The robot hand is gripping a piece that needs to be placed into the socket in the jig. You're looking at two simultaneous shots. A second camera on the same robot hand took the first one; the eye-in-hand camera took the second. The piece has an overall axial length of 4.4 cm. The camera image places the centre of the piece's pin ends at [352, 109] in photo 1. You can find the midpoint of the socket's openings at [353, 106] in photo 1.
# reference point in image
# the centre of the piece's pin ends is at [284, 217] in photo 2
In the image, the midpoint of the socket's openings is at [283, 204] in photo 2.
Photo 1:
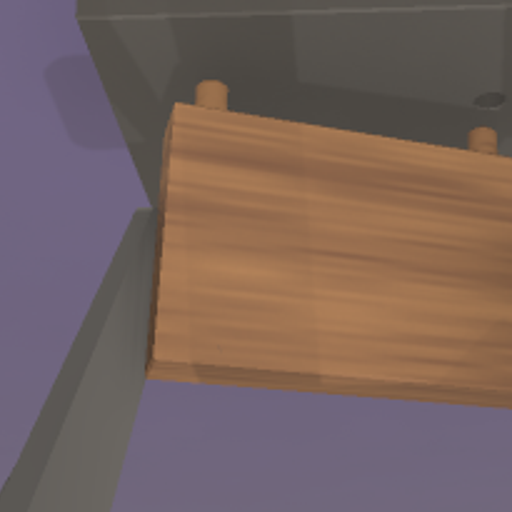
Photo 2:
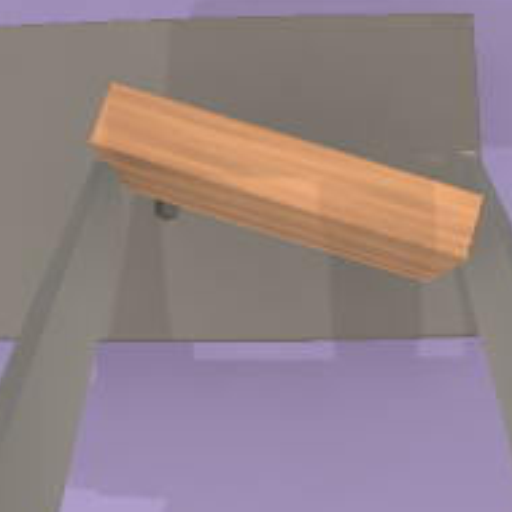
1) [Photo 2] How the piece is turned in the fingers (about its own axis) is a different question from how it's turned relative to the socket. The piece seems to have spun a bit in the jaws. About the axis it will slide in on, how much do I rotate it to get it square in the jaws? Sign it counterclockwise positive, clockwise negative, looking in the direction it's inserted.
18°

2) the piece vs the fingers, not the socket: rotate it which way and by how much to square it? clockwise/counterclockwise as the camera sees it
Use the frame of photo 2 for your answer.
counterclockwise, 18°

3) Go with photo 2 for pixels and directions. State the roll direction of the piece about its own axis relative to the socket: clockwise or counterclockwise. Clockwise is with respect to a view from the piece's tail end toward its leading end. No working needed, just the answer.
Clockwise

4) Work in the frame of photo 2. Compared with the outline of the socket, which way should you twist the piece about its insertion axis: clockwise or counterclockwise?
Twist it counterclockwise.

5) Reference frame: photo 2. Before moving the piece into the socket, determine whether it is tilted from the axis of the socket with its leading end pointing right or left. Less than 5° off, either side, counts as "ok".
ok

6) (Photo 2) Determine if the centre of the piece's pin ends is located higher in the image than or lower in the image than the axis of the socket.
Lower

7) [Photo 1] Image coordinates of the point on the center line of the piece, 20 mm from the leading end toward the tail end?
[352, 228]

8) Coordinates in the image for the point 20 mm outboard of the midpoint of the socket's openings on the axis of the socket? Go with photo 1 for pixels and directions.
[359, 221]

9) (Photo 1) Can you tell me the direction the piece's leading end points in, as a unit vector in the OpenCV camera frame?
[-0.02, -0.90, 0.43]

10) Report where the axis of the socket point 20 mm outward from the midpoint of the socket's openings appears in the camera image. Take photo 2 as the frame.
[279, 184]

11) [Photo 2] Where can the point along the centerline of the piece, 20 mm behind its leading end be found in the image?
[285, 198]

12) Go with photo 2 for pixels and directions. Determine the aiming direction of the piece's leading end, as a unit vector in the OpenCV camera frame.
[-0.05, 0.21, 0.98]

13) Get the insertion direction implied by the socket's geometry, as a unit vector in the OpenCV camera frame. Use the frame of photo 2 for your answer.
[0.00, 0.21, 0.98]

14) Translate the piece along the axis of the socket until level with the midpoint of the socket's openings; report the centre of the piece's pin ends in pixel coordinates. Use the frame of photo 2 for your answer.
[284, 219]

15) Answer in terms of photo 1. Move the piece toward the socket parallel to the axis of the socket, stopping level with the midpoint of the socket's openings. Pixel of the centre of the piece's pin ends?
[352, 96]

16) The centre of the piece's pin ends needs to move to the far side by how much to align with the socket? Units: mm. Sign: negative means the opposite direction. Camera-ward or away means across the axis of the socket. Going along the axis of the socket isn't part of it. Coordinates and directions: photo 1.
+3

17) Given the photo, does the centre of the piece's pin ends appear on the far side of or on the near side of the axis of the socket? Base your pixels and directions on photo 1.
Near side

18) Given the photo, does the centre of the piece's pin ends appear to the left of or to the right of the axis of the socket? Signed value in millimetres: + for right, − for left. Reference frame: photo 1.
0
